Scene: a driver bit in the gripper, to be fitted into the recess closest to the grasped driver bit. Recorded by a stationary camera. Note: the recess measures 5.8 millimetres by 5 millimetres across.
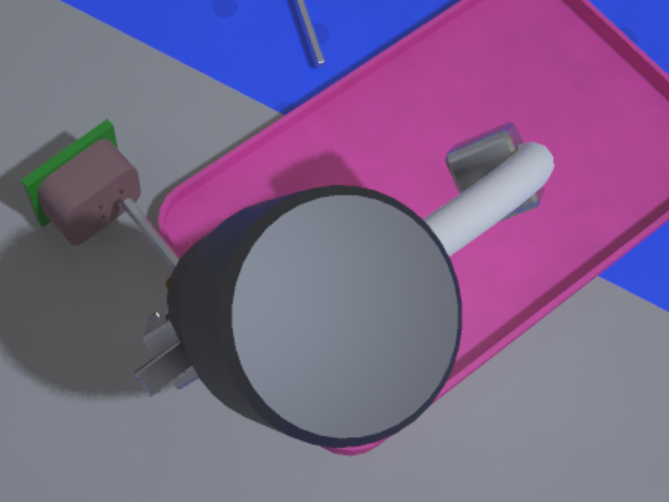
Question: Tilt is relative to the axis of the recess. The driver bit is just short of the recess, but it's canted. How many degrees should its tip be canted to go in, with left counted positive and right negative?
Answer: +3°

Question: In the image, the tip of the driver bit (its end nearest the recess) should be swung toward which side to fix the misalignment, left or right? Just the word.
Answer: left
